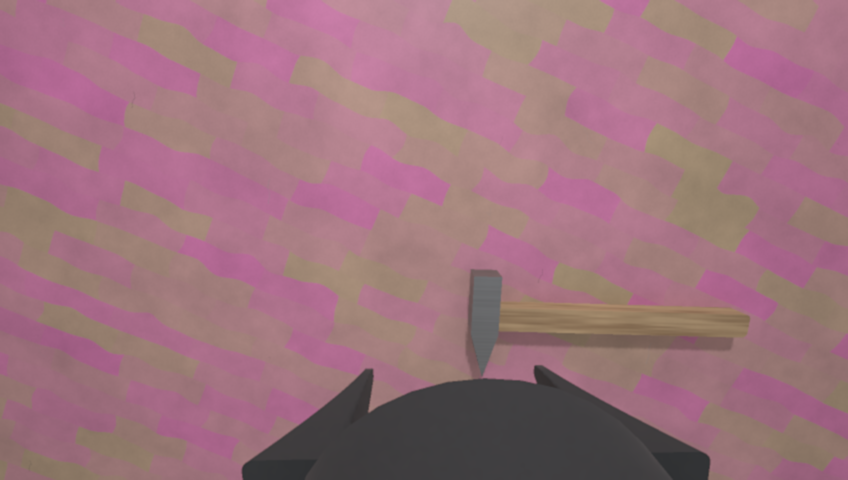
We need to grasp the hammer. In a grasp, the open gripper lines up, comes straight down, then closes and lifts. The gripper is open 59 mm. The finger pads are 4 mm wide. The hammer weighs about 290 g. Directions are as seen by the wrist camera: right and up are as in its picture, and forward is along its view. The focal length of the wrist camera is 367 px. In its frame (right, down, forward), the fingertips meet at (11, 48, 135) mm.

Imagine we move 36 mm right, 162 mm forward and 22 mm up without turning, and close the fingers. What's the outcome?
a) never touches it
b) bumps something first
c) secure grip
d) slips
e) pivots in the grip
c
